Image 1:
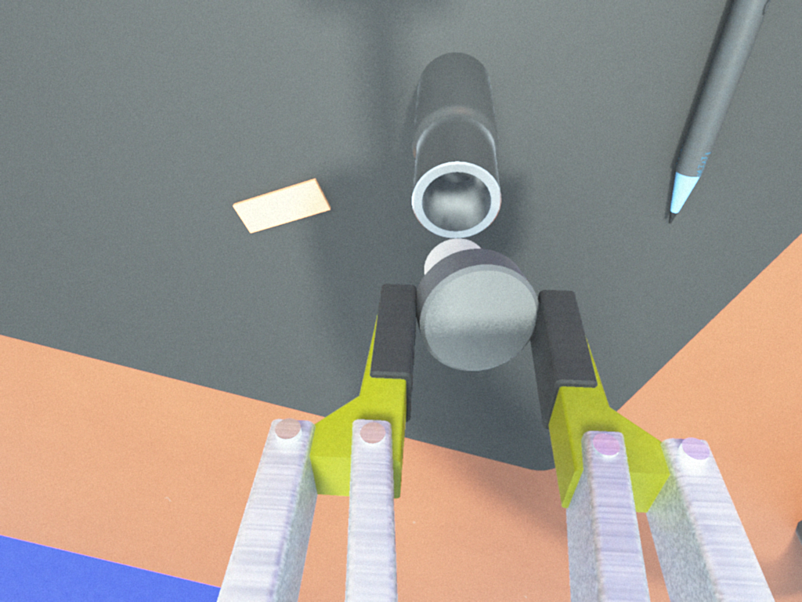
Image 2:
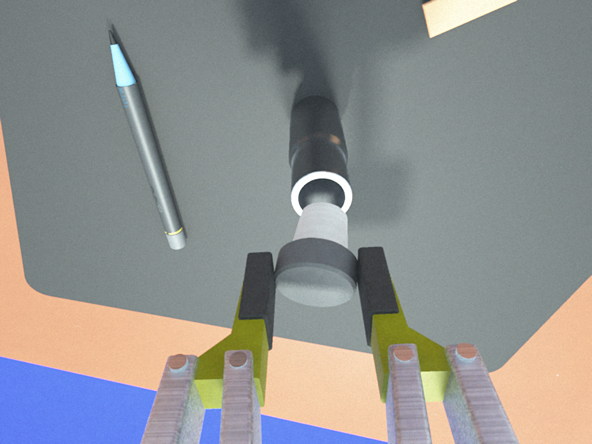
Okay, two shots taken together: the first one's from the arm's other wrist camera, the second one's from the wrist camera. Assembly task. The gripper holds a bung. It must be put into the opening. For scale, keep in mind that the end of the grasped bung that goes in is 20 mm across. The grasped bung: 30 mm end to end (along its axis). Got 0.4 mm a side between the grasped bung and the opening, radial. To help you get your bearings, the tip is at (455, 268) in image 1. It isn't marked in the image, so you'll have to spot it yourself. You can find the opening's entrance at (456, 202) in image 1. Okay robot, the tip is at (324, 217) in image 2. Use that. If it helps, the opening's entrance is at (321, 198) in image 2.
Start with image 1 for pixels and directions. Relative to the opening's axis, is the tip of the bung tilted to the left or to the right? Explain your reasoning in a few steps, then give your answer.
Tip at (455, 268)
30 mm back along its center line: (480, 321)
If it were straight, that would be at (456, 347)
The difference has a component of 23.8 px to the right
At about 4.32 px/mm, that's 23.8 / 4.32 = 5.5 mm
Its tail end leans asin(5.5 / 30) = 11° that way, so its tip points to the left
So: Left

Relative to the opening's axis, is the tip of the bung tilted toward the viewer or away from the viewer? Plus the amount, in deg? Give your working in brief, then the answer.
Tip at (455, 268)
30 mm back along its center line: (480, 321)
If it were straight, that would be at (456, 347)
The difference has a component of 21.6 px toward the viewer
At about 3.01 px/mm, that's 21.6 / 3.01 = 7.2 mm
Its tail end leans asin(7.2 / 30) = 14° that way, so its tip points away from the viewer
So: Away, 14°

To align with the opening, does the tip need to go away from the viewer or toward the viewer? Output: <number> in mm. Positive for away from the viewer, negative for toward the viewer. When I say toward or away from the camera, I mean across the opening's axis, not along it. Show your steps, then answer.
Image 1: tip at (455, 268), opening at (456, 202)
Image 2: tip at (324, 217), opening at (321, 198)
Let g be the gap along the axis, d the offset away from image 1's camera, and s the offset to the right in image 1
s ≈ -0.5 mm
In image 1 it looks 17.7 mm out along the axis: 0.53 g + 0.85 d = 17.7
In image 2 it looks 7.3 mm out along the axis: 0.55 g - 0.84 d + 0.03 s = 7.3
Solving: g = 23.1 mm, d = 6.4 mm
So: -6.4
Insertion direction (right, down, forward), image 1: [0.06, -0.68, 0.73]
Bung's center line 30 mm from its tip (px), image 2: (314, 287)
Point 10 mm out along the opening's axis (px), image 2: (322, 211)
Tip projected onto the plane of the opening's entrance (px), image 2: (321, 185)
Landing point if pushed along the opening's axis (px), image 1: (454, 221)

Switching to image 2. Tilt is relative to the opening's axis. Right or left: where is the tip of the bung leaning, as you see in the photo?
right

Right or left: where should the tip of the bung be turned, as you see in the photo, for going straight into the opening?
left
